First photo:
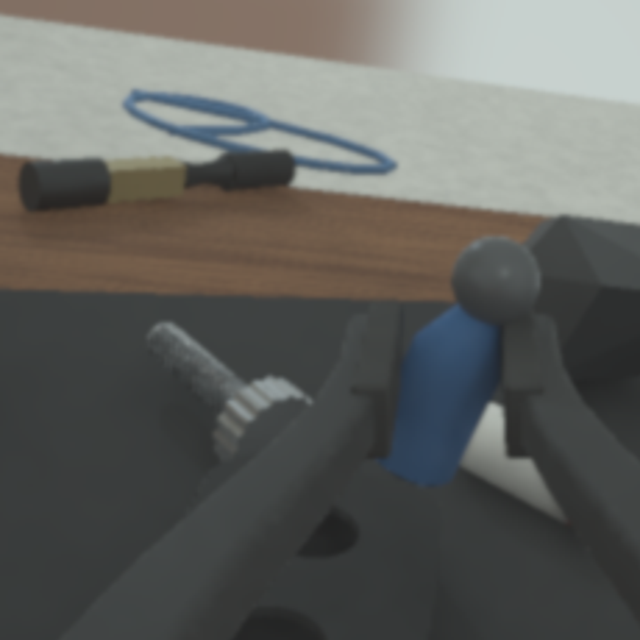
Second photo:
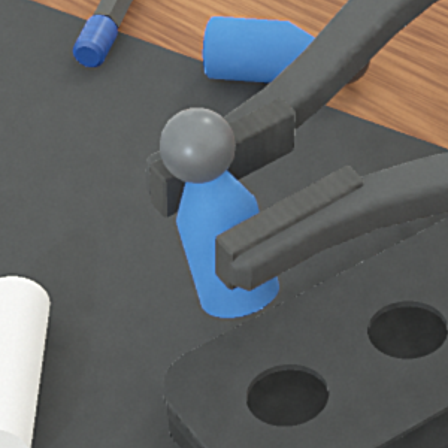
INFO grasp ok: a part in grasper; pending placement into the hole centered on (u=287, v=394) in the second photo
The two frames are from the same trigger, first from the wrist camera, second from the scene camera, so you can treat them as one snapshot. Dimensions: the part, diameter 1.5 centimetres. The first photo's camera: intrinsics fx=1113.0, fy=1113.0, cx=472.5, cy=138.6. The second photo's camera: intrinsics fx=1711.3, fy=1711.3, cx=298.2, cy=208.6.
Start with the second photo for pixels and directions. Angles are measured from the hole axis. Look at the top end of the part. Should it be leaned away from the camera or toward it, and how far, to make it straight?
Toward the camera, 12 degrees
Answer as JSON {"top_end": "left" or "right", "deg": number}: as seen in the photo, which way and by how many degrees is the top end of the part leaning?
{"top_end": "left", "deg": 8}
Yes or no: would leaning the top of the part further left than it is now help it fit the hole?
no
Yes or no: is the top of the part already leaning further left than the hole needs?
yes
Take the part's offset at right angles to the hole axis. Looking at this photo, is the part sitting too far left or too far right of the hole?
It's sitting too far left.
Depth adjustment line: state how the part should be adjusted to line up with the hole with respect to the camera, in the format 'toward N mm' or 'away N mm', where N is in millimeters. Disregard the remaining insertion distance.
toward 11.9 mm
